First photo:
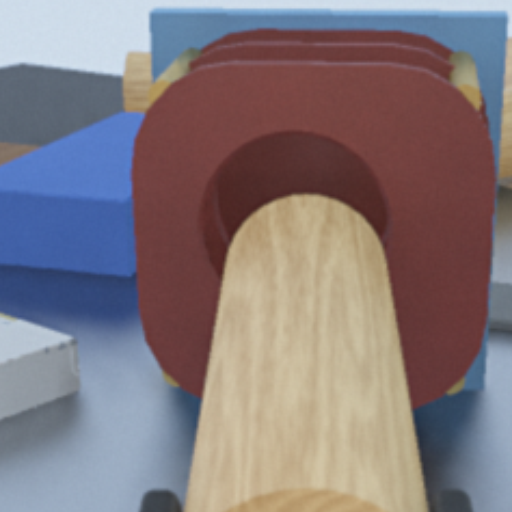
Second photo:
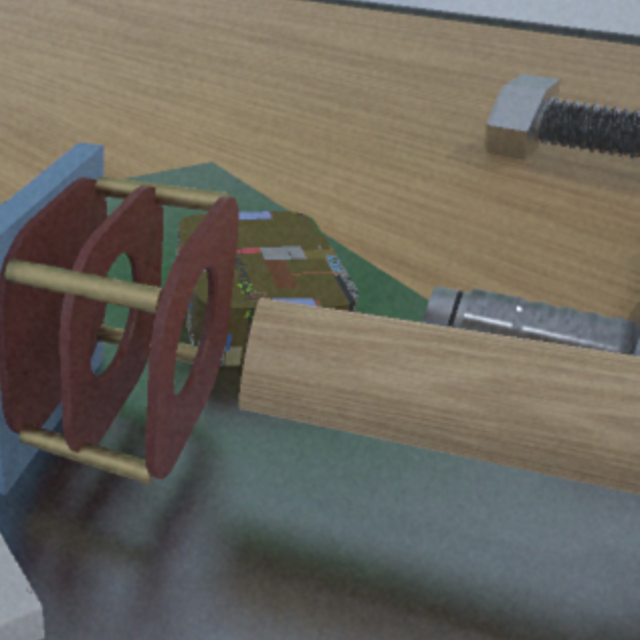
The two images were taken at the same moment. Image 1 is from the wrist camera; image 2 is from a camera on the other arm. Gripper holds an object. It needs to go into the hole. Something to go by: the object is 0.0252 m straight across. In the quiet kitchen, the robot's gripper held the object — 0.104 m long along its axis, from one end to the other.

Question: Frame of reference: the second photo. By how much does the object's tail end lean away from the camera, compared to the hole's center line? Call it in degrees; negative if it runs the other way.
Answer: 3.5
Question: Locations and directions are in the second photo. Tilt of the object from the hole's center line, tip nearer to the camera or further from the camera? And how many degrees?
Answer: 3.5° nearer
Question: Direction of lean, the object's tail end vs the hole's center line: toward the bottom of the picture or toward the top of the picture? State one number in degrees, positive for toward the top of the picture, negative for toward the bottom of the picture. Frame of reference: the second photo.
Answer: 2.4
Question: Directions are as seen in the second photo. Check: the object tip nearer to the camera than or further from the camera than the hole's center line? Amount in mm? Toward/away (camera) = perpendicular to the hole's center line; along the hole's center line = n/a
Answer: 4 mm further
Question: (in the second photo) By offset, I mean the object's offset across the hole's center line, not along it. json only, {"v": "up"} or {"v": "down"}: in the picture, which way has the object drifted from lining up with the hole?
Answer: {"v": "down"}
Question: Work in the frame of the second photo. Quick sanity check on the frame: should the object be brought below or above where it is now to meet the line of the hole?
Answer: Above
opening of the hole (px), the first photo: (295, 231)
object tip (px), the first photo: (306, 275)
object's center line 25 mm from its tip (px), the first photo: (306, 328)
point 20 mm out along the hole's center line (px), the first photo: (284, 267)
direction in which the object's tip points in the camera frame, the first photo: [0.00, -0.49, 0.87]
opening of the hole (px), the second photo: (197, 334)
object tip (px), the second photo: (250, 353)
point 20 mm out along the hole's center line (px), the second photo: (290, 354)
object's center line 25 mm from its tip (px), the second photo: (375, 376)
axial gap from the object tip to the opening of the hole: 11 mm
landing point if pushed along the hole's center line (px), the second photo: (199, 341)
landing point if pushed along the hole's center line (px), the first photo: (311, 255)
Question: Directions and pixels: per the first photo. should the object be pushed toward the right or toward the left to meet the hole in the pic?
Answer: toward the left
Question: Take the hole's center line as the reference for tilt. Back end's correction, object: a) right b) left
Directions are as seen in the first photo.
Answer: b
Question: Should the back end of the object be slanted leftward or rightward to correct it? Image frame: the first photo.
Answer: It should be slanted leftward.
